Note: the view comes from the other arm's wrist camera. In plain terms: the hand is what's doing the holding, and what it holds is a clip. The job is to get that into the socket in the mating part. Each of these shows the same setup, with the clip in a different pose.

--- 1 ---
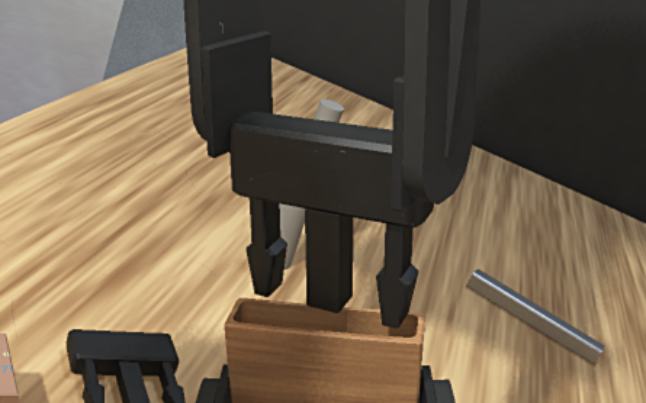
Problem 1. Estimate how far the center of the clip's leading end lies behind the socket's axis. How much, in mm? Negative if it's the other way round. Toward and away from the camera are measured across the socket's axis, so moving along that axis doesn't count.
3

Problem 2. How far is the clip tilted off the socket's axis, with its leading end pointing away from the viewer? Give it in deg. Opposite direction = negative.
0.0

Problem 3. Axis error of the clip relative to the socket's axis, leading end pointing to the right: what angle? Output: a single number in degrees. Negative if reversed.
0.0

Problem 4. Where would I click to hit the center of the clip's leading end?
[329, 302]

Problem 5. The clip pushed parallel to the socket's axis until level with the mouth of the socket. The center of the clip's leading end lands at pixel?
[329, 310]

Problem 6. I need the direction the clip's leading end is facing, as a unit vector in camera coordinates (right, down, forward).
[0.01, 0.94, 0.33]

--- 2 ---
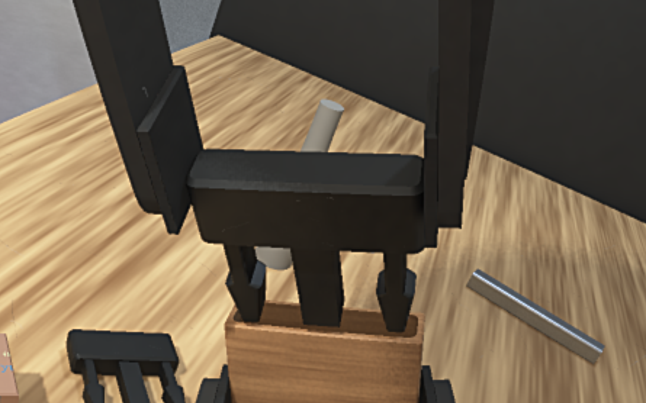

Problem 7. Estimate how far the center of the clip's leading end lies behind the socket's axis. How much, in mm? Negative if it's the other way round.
-3

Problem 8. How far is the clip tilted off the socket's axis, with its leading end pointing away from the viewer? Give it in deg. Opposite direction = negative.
17.8

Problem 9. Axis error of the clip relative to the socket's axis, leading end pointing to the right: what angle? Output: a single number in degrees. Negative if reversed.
4.7

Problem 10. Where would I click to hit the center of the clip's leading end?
[324, 313]

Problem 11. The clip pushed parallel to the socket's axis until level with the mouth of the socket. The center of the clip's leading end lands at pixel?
[324, 327]

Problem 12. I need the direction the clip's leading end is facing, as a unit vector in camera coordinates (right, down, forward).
[0.10, 0.79, 0.60]

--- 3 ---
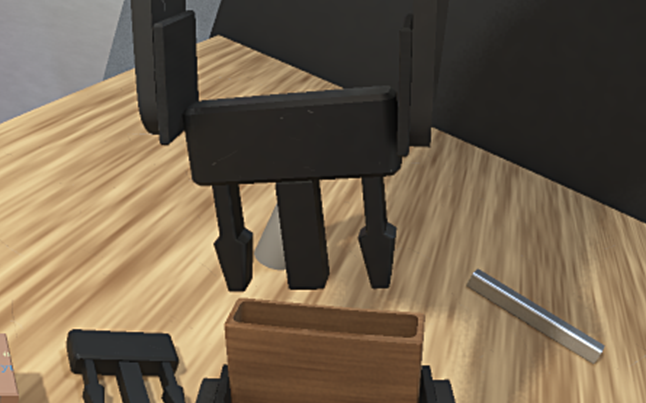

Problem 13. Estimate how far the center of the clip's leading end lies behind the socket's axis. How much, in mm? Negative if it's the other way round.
1

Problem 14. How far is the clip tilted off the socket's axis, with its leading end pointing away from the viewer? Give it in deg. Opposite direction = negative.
-6.0

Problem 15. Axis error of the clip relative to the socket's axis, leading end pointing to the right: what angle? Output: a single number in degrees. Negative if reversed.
5.4

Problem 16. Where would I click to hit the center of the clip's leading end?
[309, 283]

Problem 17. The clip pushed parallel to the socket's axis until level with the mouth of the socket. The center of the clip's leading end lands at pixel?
[310, 316]

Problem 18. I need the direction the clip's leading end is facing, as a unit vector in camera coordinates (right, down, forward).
[0.11, 0.97, 0.23]

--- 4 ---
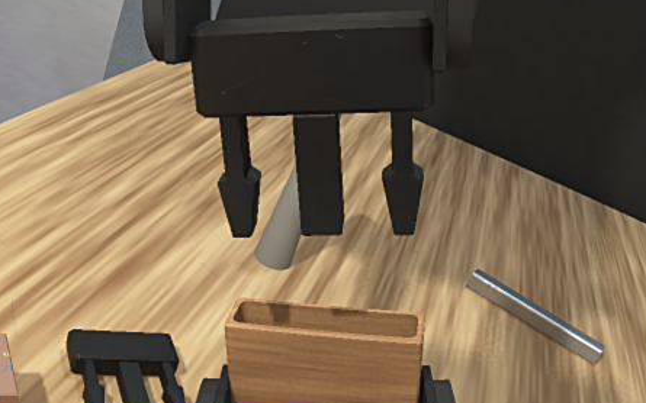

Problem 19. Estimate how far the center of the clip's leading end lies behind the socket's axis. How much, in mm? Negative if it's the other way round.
-7

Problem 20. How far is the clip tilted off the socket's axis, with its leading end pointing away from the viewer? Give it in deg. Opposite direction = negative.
-0.4

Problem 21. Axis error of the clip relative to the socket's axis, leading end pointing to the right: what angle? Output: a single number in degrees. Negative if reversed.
2.9

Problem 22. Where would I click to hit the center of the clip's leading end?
[323, 228]

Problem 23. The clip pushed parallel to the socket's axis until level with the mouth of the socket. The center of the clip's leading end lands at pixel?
[324, 339]

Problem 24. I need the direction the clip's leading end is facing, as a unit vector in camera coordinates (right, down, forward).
[0.06, 0.94, 0.33]

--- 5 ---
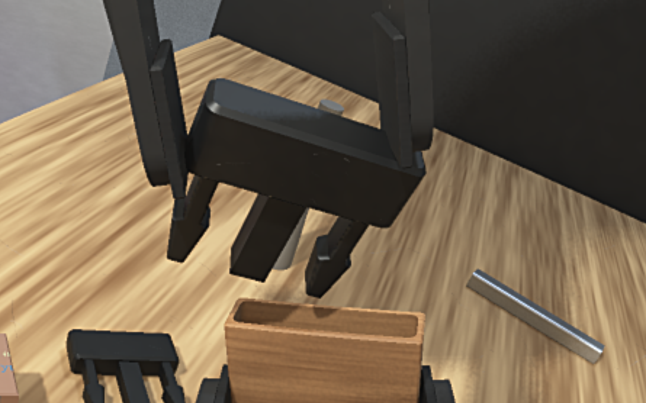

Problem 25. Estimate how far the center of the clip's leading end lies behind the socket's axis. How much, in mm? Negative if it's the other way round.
2

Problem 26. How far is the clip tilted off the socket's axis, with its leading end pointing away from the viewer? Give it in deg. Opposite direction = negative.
18.6

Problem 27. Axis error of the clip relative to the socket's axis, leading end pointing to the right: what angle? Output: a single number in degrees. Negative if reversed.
-22.8

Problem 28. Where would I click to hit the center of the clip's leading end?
[246, 266]

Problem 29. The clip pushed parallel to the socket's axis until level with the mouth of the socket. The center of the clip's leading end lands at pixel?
[249, 315]

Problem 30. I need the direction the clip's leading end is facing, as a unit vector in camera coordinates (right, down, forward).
[-0.39, 0.74, 0.55]

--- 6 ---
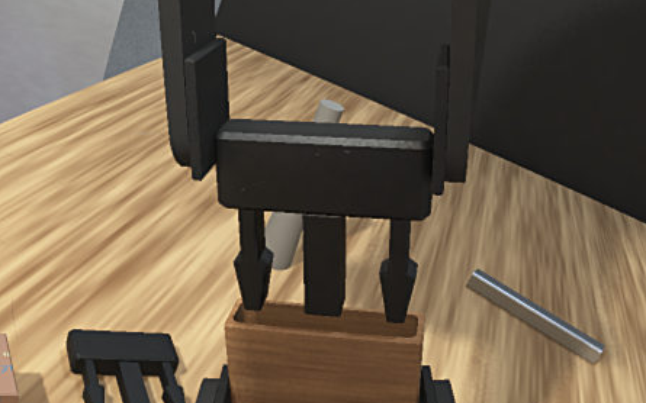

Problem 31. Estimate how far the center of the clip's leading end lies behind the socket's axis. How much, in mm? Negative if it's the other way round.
0

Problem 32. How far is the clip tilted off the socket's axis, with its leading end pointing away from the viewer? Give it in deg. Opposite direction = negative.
0.0

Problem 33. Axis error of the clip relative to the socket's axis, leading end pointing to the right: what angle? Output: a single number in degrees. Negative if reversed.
0.0

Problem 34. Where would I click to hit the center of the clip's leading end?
[325, 307]

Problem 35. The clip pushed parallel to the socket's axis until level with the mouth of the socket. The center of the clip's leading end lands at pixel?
[325, 319]

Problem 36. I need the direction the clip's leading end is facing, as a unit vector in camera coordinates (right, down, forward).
[0.01, 0.94, 0.33]

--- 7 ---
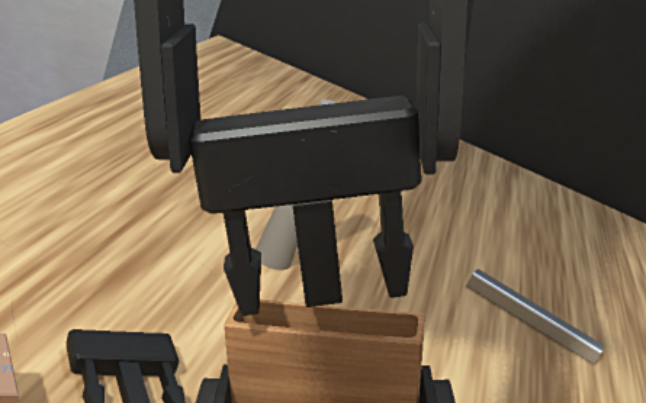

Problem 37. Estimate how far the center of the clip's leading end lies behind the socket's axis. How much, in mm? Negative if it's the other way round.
-2

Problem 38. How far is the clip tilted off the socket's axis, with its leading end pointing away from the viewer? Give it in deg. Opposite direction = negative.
1.0

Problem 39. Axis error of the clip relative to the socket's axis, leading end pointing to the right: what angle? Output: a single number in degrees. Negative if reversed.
5.2

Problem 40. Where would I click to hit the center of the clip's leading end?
[323, 297]

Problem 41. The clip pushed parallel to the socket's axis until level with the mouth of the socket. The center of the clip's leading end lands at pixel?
[323, 326]

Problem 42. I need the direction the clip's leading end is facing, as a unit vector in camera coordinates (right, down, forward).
[0.10, 0.93, 0.35]

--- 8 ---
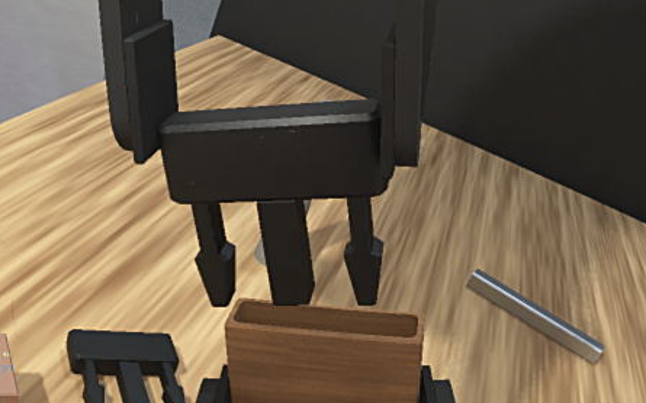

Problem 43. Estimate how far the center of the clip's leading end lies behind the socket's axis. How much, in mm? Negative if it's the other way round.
-3

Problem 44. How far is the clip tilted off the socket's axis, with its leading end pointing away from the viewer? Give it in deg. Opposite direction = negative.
0.1

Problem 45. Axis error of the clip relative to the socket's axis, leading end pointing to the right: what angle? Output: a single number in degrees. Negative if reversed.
5.8

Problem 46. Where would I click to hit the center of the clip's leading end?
[294, 297]

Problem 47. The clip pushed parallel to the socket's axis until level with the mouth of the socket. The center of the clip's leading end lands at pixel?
[295, 328]

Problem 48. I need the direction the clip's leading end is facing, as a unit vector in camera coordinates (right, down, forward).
[0.11, 0.94, 0.34]
